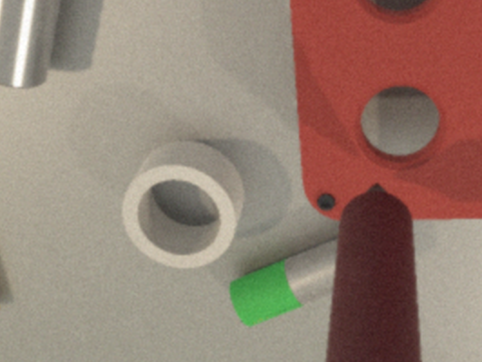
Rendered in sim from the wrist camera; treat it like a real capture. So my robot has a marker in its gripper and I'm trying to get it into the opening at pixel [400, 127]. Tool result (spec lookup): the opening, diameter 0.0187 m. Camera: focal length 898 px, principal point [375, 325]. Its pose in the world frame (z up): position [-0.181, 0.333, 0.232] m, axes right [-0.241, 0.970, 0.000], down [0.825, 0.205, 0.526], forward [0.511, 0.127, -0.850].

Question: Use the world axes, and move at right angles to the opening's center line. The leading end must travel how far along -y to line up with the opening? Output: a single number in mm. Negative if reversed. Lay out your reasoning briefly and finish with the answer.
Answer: Move right ≈ 6.0 mm, along [-0.28, 0.96, 0.00]
Move to the far side ≈ -11.8 mm, along [0.96, 0.28, 0.00]
y: 6.0 × 0.96 + -11.8 × 0.28 = 2.5 mm
Final answer: -2.5
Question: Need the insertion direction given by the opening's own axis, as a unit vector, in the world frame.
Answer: [0.00, 0.00, -1.00]
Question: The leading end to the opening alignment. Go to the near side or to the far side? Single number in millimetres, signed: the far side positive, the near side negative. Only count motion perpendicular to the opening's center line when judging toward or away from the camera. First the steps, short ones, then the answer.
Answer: Leading end at [376, 185], opening at [400, 127]
Gap along the axis ≈ 6.0 mm
Pushed straight in, it lands at [376, 175]
Its miss has a component of 47.8 px to the far side
Scale that way ≈ 4.03 px/mm
Offset = 47.8 / 4.03 = 11.9 mm
Final answer: -11.9
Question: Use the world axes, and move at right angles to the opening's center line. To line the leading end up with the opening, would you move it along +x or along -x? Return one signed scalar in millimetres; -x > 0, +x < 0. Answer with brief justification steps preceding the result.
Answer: Move right ≈ 6.0 mm, along [-0.28, 0.96, 0.00]
Move to the far side ≈ -11.8 mm, along [0.96, 0.28, 0.00]
x: 6.0 × -0.28 + -11.8 × 0.96 = -13.0 mm
Final answer: 13.0
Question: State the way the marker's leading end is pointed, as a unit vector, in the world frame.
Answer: [0.00, 0.01, -1.00]
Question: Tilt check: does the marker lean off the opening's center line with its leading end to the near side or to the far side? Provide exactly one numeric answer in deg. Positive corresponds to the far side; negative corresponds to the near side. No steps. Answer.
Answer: 0
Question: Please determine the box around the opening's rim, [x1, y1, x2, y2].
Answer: [360, 87, 440, 164]
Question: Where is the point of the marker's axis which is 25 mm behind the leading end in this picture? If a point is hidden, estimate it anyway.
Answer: [376, 232]
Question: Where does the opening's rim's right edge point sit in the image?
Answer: [440, 125]
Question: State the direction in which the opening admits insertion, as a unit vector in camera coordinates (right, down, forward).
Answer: [0.00, -0.53, 0.85]
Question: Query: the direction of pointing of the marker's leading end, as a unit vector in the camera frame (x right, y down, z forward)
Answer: [0.01, -0.52, 0.85]
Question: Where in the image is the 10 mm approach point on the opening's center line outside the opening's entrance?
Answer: [401, 142]
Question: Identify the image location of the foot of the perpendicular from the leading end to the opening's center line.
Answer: [401, 136]
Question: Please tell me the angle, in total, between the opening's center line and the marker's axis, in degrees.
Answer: 1
